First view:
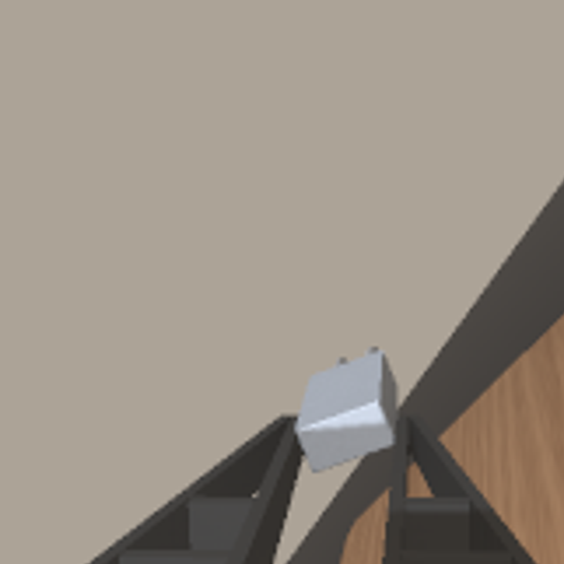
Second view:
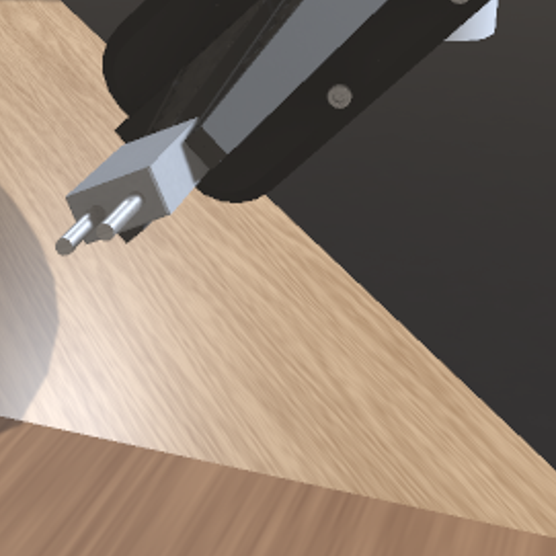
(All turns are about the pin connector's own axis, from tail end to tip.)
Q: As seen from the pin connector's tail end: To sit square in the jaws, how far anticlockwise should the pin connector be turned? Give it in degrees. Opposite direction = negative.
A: -20.5

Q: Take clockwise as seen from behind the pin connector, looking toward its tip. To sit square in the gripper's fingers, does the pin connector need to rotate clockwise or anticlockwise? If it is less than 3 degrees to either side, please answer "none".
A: Clockwise
